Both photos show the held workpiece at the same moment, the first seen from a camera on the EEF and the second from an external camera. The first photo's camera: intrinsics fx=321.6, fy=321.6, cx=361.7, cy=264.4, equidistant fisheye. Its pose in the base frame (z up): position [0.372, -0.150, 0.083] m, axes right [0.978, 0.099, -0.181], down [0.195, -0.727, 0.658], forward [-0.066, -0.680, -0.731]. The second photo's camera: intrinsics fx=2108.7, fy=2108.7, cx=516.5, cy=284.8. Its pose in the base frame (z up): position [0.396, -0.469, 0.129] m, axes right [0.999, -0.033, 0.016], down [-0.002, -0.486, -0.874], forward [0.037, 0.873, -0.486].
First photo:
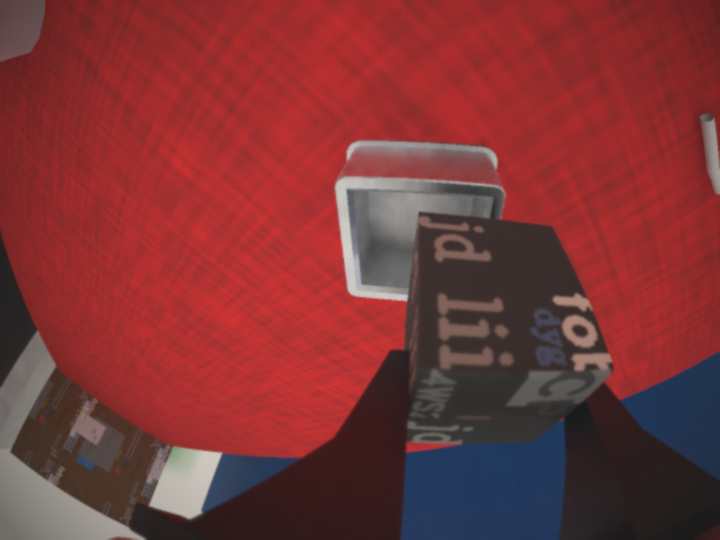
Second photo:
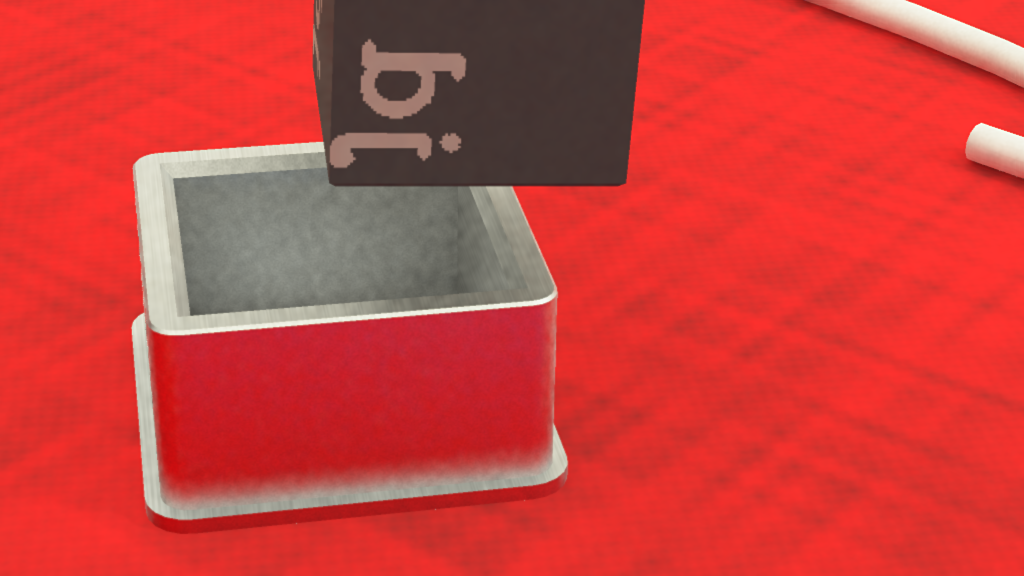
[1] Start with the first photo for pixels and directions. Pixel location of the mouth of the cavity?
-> [416, 249]
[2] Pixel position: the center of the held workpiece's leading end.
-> [473, 269]
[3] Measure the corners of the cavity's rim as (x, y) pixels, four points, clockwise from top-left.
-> [351, 193], [487, 201], [467, 296], [360, 287]
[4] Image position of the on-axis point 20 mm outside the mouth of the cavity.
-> [412, 293]
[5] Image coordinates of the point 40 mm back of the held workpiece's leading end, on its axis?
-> [491, 391]
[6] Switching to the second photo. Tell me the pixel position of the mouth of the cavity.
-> [334, 222]
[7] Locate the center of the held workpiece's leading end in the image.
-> [461, 126]
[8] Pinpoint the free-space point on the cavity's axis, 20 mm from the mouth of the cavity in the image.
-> [329, 85]
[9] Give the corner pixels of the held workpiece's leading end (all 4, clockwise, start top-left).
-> [318, 72], [572, 74], [618, 186], [335, 186]
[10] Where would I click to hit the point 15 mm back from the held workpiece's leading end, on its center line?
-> [467, 22]
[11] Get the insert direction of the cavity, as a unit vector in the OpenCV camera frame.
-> [-0.02, 0.87, 0.49]
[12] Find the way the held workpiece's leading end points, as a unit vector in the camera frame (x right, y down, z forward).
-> [-0.07, 0.88, 0.48]
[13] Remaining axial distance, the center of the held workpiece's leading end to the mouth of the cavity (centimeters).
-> 1.13 cm
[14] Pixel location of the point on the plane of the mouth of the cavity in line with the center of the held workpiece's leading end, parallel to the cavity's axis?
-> [461, 201]
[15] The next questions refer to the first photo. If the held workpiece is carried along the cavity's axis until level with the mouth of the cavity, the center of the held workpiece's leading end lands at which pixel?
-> [471, 246]
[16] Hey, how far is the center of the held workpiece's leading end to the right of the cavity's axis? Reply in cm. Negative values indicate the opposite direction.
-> 1.82
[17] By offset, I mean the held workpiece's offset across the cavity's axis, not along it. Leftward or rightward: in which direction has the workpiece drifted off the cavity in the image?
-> Rightward
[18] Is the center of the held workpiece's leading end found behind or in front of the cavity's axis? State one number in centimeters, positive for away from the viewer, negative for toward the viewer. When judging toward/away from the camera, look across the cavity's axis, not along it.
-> -0.11
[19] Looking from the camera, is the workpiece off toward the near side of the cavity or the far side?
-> Near side
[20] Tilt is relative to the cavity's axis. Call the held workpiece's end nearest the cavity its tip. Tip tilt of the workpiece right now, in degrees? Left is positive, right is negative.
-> +3°
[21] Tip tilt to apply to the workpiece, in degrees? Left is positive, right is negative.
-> -3°
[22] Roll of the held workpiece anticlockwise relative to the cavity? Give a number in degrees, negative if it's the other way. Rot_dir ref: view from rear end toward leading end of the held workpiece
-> -3
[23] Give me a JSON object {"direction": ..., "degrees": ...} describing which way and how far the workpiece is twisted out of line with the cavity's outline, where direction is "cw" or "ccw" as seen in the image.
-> {"direction": "cw", "degrees": 3}
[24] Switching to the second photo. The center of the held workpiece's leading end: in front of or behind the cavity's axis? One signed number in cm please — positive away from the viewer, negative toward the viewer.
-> 0.57
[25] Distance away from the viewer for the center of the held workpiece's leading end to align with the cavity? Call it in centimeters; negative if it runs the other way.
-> -0.57
